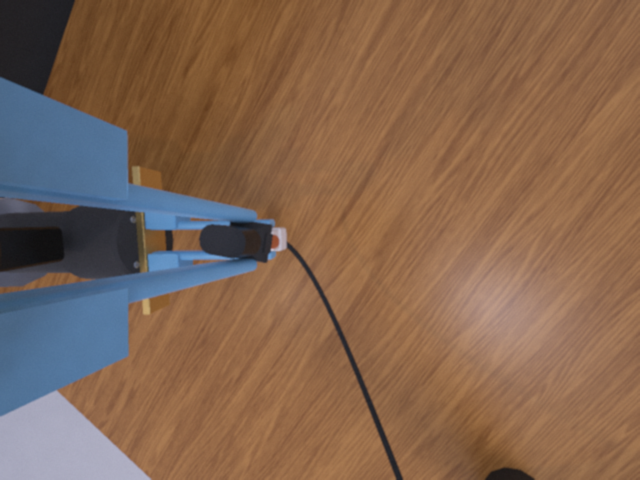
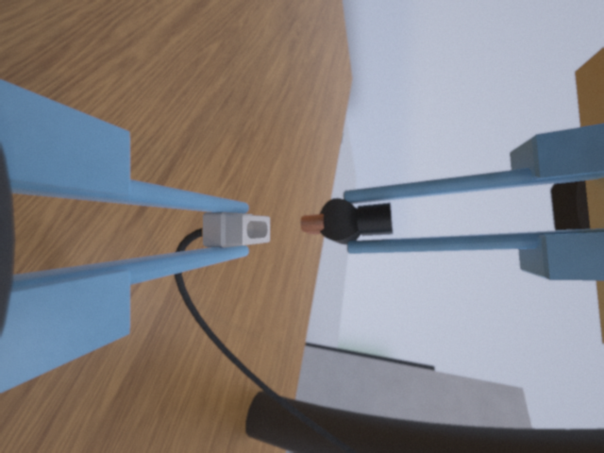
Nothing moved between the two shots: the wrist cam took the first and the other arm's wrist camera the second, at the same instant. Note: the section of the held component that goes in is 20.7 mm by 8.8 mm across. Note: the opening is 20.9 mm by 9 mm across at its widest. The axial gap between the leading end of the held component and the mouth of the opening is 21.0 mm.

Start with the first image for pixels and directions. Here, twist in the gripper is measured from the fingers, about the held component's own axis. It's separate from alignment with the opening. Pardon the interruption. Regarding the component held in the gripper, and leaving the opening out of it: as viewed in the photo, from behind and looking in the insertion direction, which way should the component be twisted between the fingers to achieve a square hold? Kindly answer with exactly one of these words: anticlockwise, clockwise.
anticlockwise
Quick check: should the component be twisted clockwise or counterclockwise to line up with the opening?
counterclockwise
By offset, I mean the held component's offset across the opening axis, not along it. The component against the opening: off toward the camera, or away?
toward the camera
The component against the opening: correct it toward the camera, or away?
away
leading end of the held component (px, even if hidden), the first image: (264, 240)
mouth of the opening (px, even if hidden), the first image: (255, 240)
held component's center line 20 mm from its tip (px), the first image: (248, 240)
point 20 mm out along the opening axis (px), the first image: (241, 243)
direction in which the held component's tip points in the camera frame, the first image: [0.22, -0.01, 0.97]
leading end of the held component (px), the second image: (306, 225)
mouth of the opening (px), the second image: (257, 229)
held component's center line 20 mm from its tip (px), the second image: (342, 222)
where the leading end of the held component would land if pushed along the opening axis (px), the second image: (272, 225)
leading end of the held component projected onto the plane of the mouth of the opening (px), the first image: (277, 237)
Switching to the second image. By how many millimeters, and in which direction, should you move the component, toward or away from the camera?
16.5 mm toward the camera
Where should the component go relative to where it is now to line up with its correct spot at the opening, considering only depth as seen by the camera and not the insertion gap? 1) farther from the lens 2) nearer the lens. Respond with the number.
2
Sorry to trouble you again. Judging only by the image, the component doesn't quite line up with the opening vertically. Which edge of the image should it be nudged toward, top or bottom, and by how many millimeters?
Bottom, 2.2 mm
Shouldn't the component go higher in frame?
No
